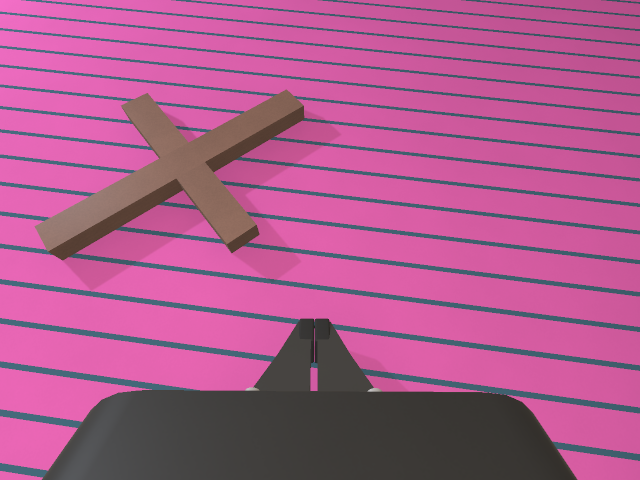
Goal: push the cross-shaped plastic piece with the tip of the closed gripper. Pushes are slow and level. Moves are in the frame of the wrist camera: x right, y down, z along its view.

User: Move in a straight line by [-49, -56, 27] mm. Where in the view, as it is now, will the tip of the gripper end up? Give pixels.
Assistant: [218, 204]

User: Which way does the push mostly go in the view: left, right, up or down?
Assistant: up

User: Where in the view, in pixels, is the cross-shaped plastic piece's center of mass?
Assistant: [186, 166]

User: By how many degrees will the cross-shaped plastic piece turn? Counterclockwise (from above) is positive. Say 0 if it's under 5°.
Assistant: 0
